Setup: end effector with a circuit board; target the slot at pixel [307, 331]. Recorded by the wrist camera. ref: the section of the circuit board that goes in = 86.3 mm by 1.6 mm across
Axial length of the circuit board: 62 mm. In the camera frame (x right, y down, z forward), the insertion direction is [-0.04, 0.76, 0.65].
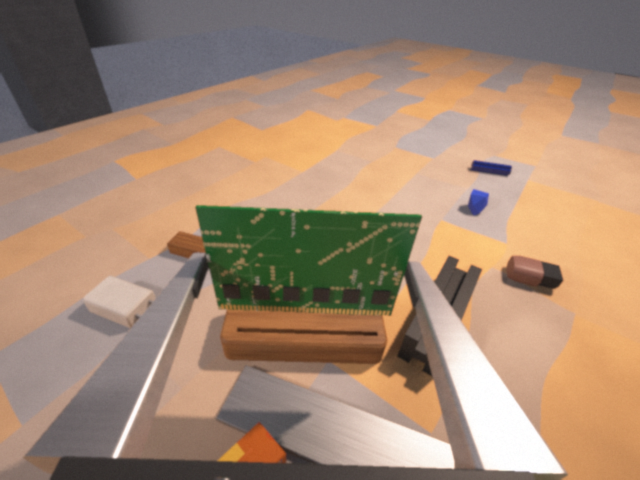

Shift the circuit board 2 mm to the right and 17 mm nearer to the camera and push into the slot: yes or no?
No. That move goes the wrong way. Shift the circuit board 2 mm to the right and 17 mm further from the camera. Then push it straight in.

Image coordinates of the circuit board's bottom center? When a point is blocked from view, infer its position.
(305, 311)

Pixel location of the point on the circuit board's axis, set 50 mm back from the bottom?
(308, 234)

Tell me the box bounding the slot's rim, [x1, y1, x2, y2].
[237, 327, 377, 336]

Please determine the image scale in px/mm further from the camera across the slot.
1.4

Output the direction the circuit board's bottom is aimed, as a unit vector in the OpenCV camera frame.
[-0.04, 0.76, 0.65]

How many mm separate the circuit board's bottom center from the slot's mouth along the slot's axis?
42 mm

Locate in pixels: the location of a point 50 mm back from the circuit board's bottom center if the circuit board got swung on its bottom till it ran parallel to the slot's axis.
(308, 234)

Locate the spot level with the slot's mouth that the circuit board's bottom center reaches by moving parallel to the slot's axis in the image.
(303, 356)

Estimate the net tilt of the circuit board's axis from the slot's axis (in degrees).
0 degrees
